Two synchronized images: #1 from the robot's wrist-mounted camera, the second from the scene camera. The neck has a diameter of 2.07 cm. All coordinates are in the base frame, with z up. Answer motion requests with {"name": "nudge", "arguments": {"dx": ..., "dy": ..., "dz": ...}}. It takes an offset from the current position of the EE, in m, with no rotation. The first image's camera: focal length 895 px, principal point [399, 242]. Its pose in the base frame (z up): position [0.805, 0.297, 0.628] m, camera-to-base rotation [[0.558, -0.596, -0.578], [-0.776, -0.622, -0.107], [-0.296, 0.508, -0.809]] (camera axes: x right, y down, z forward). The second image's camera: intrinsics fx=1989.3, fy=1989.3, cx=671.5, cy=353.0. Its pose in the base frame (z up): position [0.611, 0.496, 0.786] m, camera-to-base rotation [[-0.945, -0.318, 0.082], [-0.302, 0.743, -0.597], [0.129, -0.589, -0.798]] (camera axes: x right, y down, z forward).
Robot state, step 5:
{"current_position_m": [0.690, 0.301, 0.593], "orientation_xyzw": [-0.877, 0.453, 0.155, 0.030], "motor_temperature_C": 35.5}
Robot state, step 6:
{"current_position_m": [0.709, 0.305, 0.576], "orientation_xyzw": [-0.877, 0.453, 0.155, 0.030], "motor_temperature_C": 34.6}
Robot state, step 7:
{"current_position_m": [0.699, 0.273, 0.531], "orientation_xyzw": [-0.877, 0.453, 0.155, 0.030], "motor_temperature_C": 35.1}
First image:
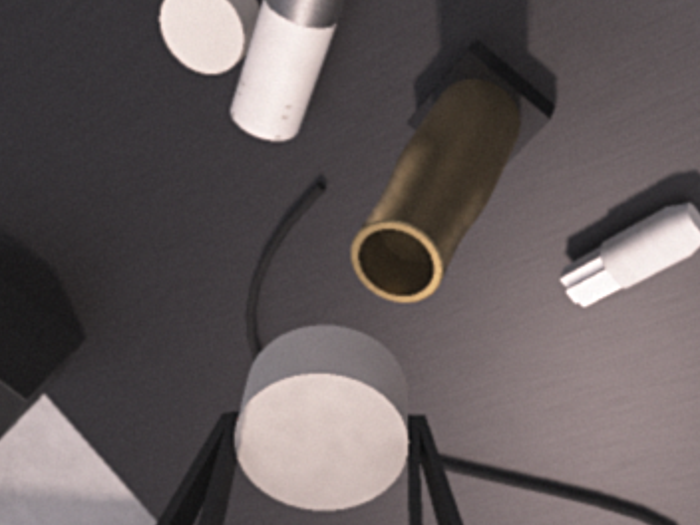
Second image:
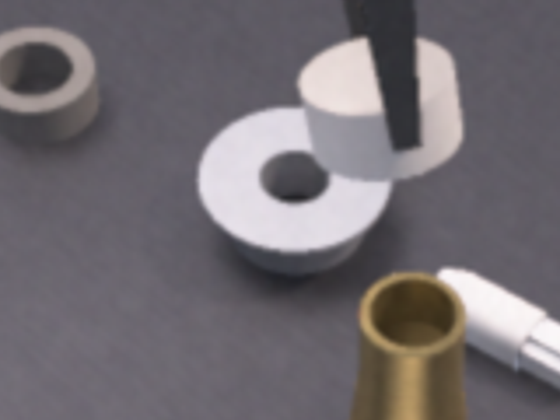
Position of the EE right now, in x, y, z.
[0.699, 0.273, 0.531]
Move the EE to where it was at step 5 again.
{"name": "nudge", "arguments": {"dx": -0.009, "dy": 0.028, "dz": 0.062}}
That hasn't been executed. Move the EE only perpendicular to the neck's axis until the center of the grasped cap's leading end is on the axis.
{"name": "nudge", "arguments": {"dx": -0.006, "dy": 0.000, "dz": 0.000}}
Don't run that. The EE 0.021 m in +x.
{"name": "nudge", "arguments": {"dx": 0.021, "dy": 0.000, "dz": 0.000}}
